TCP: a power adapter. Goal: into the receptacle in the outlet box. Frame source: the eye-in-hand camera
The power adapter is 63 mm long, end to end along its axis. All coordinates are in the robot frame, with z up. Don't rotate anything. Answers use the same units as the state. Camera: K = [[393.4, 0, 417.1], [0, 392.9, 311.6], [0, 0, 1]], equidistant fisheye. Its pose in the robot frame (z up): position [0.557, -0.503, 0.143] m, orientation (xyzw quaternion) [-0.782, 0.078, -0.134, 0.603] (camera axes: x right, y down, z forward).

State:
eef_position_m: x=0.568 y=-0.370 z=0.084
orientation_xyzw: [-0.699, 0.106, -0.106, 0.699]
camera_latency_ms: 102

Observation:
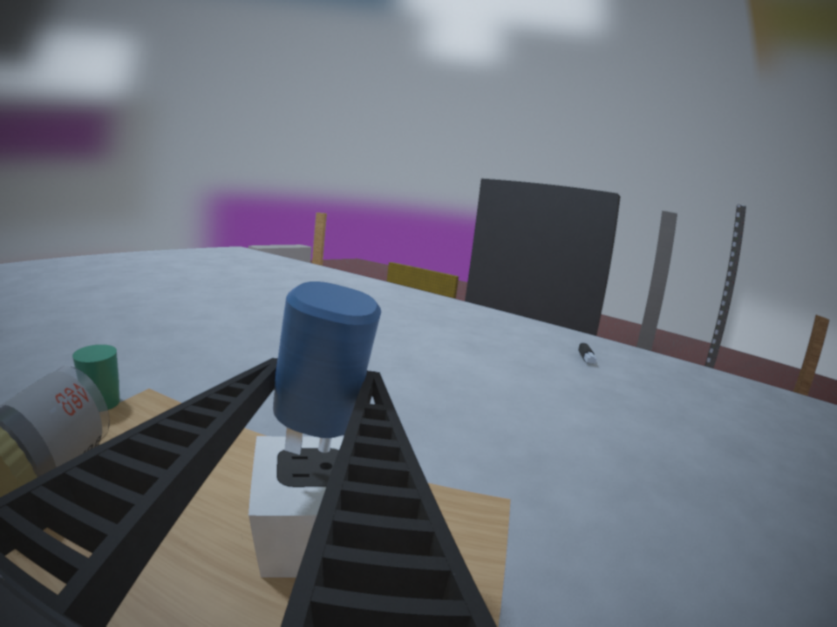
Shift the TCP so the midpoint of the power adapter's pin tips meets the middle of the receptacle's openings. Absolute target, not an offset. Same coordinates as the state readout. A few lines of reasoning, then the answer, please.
Now at x=0.568 y=-0.370 z=0.084
Move by x=0.001 y=0.006 z=-0.015
x: 0.568 + 0.001 = 0.569
y: -0.370 + 0.006 = -0.364
z: 0.084 - 0.015 = 0.069
Final answer: x=0.569 y=-0.364 z=0.069
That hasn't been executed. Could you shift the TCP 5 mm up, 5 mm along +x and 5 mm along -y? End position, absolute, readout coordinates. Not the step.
x=0.573 y=-0.375 z=0.089
